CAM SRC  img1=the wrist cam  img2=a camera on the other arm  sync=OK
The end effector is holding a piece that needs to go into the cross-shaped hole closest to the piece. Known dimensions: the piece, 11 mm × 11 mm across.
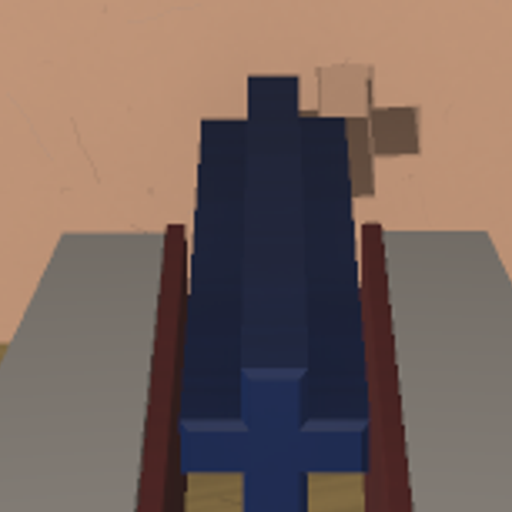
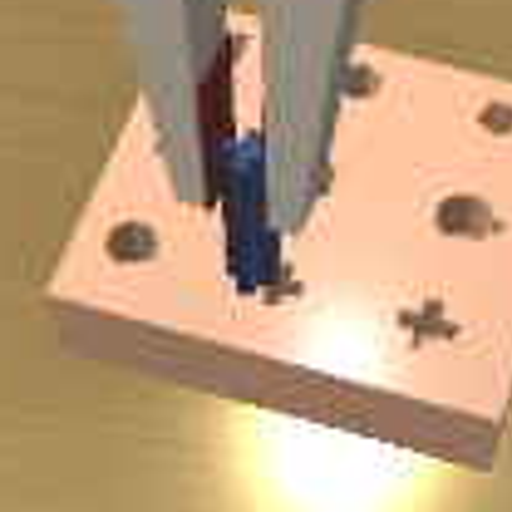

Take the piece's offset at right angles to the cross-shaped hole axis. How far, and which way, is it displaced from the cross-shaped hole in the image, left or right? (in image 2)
5.3 mm left
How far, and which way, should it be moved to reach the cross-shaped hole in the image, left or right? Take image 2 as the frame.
5.3 mm right
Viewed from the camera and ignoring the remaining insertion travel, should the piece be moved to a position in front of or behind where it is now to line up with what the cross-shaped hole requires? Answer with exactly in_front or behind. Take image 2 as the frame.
in_front
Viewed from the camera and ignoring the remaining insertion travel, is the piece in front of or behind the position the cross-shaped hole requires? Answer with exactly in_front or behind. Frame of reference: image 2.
behind
